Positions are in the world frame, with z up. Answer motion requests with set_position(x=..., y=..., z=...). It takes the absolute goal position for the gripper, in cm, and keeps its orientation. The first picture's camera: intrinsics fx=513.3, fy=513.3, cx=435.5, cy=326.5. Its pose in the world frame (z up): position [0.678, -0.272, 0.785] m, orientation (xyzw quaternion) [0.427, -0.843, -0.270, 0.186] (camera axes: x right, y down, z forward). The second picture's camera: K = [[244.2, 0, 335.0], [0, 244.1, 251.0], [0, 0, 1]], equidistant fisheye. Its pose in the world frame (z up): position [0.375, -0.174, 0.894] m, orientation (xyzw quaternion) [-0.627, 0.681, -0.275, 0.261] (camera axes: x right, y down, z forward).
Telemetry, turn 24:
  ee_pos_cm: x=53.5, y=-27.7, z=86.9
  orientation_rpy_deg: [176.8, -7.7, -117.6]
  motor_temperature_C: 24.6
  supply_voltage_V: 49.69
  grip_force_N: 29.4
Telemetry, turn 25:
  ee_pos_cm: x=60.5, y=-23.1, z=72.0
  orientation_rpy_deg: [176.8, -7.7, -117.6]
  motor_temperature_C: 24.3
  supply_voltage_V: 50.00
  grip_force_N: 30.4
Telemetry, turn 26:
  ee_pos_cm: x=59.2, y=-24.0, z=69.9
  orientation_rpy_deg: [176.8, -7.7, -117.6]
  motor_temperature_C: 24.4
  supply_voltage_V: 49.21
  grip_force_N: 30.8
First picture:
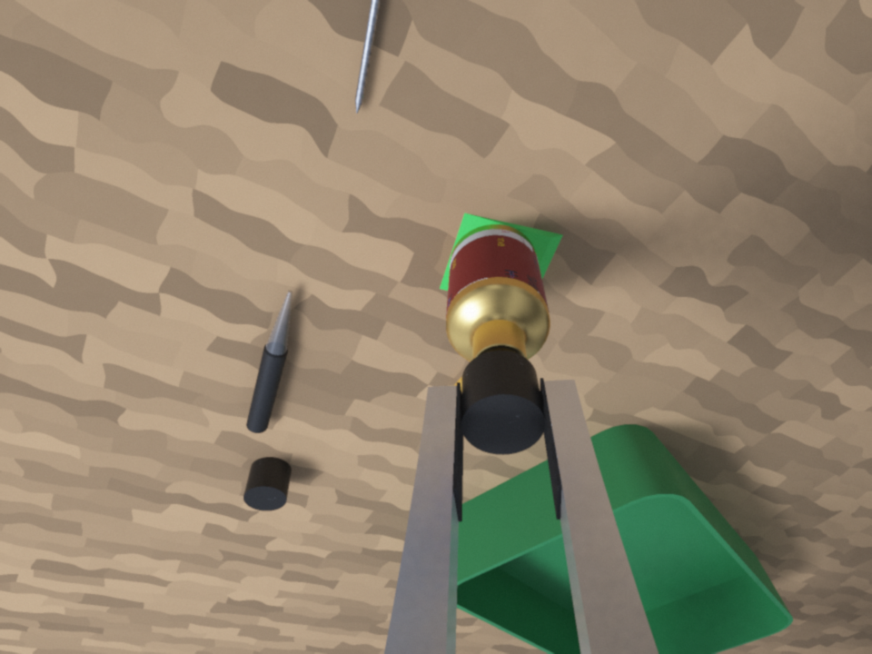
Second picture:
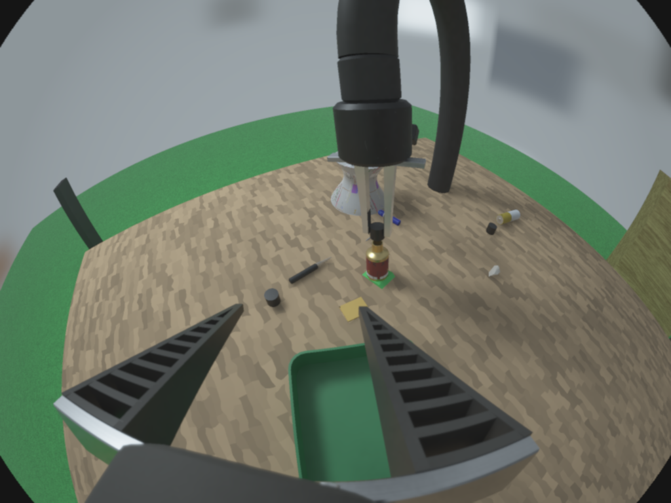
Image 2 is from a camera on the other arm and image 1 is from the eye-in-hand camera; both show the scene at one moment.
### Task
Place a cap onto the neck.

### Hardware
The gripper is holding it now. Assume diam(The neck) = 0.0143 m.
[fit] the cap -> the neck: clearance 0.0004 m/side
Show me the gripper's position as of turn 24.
x=53.5, y=-27.7, z=86.9
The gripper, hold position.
set_position(x=59.2, y=-24.0, z=69.9)
